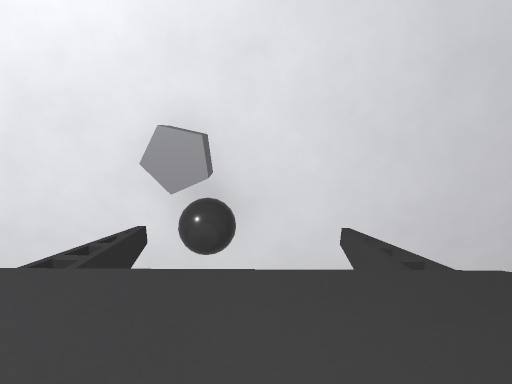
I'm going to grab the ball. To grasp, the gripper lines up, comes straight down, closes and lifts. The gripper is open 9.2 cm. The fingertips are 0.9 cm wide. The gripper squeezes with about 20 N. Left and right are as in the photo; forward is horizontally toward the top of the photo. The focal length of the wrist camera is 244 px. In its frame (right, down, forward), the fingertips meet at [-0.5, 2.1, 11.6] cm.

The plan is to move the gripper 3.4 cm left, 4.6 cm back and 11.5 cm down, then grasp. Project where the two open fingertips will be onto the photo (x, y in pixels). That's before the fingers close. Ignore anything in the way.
[164, 227] and [259, 228]

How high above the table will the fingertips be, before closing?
3.5 cm

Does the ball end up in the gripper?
Yes

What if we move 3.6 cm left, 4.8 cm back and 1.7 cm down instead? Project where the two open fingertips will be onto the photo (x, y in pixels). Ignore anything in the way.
[105, 298] and [262, 298]

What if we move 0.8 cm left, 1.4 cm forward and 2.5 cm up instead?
[89, 228] and [346, 231]
